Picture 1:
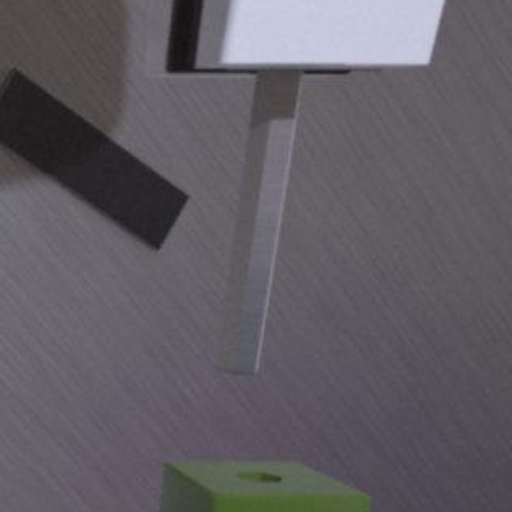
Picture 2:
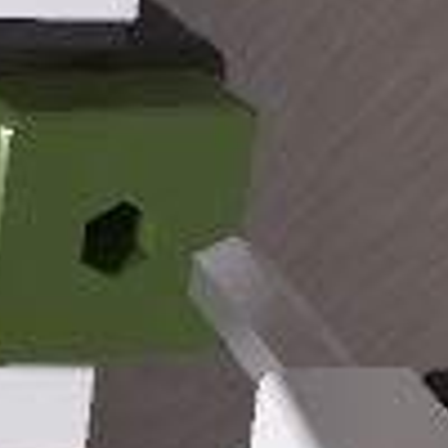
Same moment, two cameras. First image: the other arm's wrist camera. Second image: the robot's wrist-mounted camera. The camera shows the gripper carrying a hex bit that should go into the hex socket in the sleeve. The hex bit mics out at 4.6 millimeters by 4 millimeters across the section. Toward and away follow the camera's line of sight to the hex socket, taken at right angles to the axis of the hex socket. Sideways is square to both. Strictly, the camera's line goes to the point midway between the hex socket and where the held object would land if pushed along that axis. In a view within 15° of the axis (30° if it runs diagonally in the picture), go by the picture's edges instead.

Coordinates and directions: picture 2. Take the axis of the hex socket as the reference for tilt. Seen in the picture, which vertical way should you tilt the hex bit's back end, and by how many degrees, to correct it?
Up, 4.9°
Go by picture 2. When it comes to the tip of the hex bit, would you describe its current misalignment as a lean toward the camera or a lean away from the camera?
Away
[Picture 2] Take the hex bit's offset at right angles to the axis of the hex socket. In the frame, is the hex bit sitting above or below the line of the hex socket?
Above
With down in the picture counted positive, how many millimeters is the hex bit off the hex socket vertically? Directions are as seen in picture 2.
-2.7 mm
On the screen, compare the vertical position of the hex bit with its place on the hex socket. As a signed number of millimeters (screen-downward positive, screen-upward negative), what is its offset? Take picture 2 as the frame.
-2.7 mm
